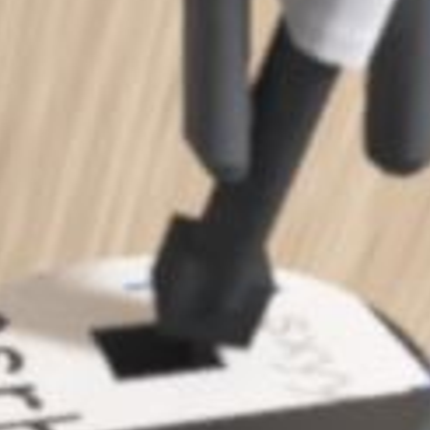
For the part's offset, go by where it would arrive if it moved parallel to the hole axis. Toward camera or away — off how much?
1.4 mm away from the camera.

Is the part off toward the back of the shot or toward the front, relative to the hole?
Toward the back

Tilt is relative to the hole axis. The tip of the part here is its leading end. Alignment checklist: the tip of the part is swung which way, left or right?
left

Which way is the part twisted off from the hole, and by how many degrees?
Clockwise, 9°

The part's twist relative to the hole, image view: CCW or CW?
CW

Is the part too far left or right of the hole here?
right

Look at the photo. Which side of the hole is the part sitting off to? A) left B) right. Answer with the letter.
B

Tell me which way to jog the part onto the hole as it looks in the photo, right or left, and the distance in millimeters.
Left, 4.0 millimeters

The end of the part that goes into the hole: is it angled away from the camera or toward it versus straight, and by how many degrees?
Away from the camera, 7°

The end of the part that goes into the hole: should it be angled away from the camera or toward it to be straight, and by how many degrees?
Toward the camera, 7°
